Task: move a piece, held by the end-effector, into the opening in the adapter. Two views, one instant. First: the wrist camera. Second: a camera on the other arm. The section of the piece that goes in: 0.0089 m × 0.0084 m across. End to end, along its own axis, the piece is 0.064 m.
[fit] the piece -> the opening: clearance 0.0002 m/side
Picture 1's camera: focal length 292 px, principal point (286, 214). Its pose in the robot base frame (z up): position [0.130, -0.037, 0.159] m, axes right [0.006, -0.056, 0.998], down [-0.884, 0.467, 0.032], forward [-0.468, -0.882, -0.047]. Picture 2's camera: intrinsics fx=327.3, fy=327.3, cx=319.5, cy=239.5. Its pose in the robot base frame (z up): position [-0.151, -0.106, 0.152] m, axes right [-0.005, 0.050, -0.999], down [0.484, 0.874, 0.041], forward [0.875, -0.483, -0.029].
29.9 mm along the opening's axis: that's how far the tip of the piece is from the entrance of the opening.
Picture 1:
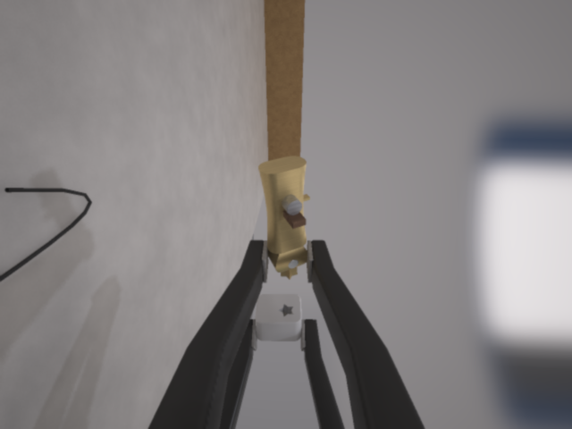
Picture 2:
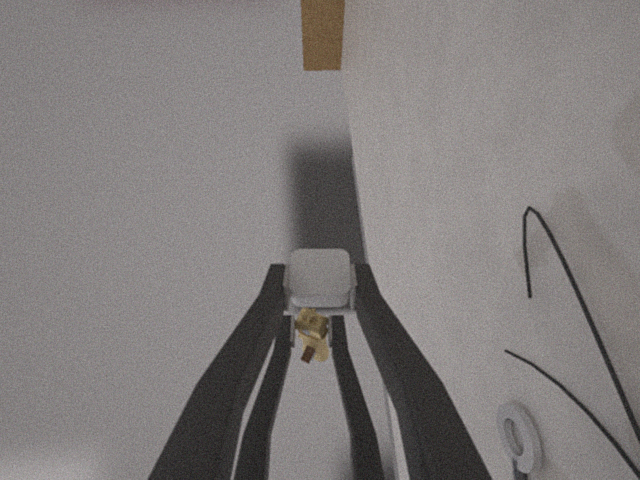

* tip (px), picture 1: (288, 273)
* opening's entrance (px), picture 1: (286, 310)
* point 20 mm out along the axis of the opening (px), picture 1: (286, 285)
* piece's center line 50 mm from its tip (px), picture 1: (284, 193)
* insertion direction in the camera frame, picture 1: [0.00, 0.86, 0.51]
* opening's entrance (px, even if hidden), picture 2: (310, 289)
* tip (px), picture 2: (309, 313)
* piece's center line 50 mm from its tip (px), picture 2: (314, 344)
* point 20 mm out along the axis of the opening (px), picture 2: (311, 304)
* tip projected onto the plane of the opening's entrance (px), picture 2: (308, 292)
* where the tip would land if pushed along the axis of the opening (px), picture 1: (288, 312)
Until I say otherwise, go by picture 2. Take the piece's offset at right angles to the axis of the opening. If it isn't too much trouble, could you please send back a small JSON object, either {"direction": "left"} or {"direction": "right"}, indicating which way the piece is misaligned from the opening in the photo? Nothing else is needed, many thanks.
{"direction": "left"}
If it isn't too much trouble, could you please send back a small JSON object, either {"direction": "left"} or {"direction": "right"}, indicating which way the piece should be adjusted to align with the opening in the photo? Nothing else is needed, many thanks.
{"direction": "right"}
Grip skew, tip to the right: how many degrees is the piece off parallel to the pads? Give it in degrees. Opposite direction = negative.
-2.6
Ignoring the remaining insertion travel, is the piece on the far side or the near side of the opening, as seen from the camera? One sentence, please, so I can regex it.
It is on the near side.
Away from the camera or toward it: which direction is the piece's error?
Toward the camera.
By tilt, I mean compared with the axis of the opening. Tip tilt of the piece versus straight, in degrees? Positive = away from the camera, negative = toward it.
+5.5°
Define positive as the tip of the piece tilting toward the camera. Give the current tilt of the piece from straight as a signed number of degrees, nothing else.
-5.5
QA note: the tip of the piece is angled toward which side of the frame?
Left
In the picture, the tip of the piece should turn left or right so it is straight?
right
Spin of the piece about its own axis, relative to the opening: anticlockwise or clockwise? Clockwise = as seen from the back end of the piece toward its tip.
anticlockwise
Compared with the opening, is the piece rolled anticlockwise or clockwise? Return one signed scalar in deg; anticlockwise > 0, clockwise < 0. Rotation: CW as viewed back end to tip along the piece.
+24.3
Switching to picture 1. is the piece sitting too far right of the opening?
yes
